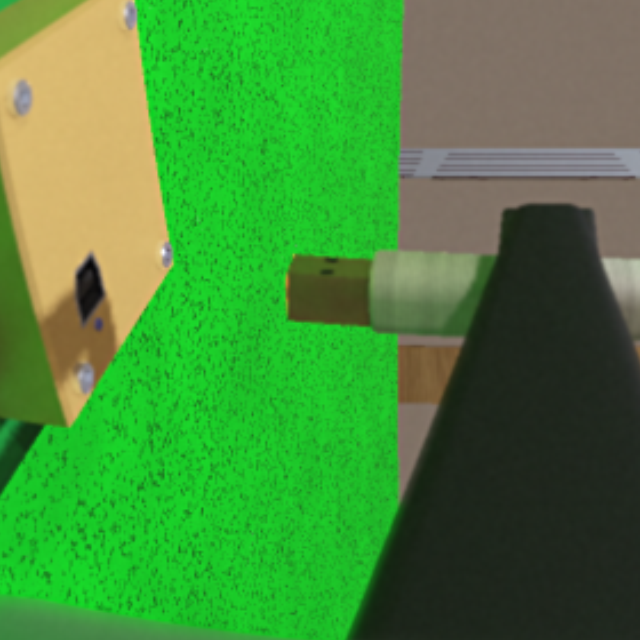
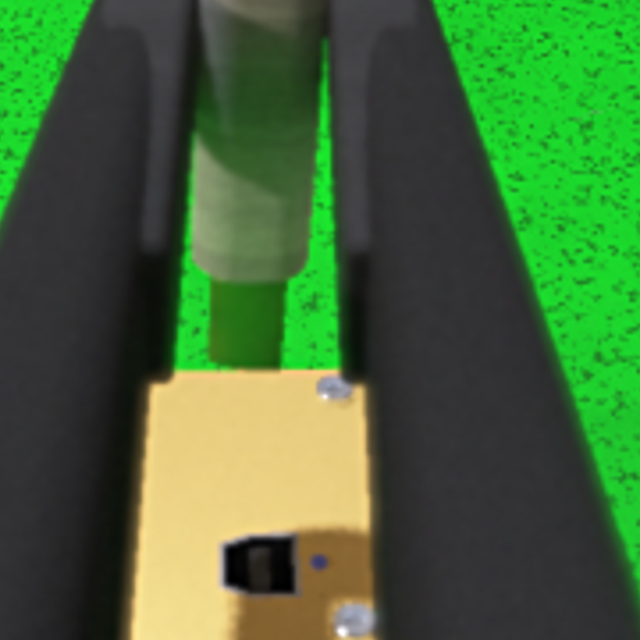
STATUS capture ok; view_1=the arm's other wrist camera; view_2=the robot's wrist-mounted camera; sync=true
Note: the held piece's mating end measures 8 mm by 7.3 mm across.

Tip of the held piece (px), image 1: (291, 285)
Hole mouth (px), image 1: (88, 287)
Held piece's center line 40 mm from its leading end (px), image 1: (570, 299)
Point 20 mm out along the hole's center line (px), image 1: (211, 297)
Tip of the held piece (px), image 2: (244, 346)
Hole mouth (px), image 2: (259, 565)
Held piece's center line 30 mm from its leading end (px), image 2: (259, 92)
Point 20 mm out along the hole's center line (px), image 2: (257, 444)
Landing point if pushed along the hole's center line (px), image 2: (249, 547)
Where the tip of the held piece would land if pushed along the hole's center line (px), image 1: (94, 271)
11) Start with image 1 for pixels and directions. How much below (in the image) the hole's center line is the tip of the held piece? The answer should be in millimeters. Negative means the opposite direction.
-2
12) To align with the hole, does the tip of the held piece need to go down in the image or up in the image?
Down
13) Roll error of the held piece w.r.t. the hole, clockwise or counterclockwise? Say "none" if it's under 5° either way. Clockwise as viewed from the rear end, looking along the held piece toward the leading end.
none
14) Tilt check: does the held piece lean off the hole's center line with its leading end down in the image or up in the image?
Up
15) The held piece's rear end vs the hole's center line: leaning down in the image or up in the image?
Down
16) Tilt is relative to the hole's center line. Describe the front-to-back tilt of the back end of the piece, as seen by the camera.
Leaning away from the camera
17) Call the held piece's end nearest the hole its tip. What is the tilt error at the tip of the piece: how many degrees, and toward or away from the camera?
4° toward the camera
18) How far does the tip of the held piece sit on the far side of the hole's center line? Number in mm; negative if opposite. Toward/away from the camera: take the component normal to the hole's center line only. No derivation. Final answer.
+2
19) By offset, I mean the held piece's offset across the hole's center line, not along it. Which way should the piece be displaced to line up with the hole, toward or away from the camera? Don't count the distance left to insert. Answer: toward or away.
toward
